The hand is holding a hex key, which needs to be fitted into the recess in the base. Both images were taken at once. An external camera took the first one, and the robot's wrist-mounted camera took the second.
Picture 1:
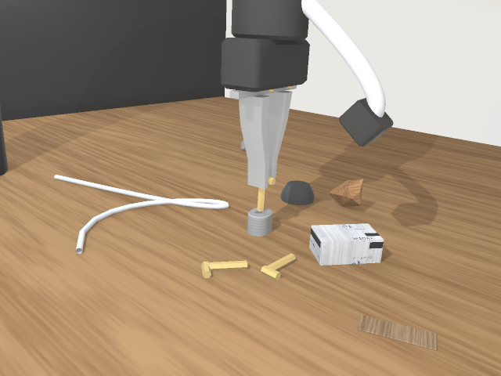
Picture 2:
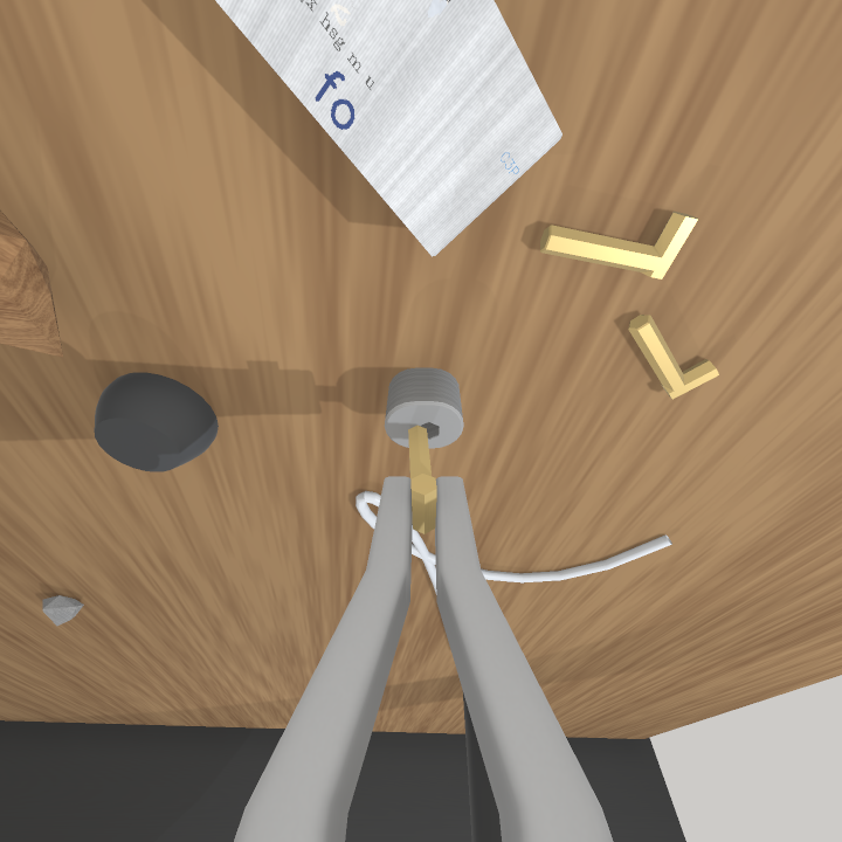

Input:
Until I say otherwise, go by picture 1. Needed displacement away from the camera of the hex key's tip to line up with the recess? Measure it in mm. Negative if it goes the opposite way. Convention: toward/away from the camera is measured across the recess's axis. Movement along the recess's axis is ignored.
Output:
-3.5
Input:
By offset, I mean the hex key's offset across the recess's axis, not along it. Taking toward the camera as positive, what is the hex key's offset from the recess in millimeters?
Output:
-3.5 mm
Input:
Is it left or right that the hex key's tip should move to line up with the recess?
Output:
Left
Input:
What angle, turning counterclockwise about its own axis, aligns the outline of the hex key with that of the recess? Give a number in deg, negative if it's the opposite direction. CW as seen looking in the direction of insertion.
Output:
0.0
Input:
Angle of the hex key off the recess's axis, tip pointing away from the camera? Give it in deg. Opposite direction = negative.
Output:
4.7
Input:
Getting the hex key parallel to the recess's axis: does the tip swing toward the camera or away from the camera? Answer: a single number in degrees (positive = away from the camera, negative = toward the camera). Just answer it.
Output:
-4.7
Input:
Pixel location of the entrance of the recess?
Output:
[258, 212]
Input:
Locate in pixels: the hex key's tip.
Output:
[260, 210]
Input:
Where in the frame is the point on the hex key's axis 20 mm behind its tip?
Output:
[261, 192]
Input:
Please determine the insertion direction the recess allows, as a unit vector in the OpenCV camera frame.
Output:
[-0.04, 0.94, 0.34]
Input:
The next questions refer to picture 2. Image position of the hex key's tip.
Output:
[417, 432]
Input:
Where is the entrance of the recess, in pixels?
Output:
[428, 431]
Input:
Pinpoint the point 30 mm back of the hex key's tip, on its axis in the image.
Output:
[422, 501]
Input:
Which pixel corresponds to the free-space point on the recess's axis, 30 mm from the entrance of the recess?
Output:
[429, 503]
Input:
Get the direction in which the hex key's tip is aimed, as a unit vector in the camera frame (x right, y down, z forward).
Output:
[-0.06, -0.62, 0.78]
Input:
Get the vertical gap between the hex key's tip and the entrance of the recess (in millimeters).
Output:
0.4 mm
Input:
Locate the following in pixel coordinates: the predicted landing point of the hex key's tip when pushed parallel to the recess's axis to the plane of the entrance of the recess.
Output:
[417, 431]
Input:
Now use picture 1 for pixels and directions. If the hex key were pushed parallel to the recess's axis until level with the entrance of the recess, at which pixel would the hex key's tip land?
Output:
[260, 210]
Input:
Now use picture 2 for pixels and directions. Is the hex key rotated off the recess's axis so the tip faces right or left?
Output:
Left
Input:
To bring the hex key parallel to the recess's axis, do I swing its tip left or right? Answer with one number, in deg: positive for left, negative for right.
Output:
-3.5
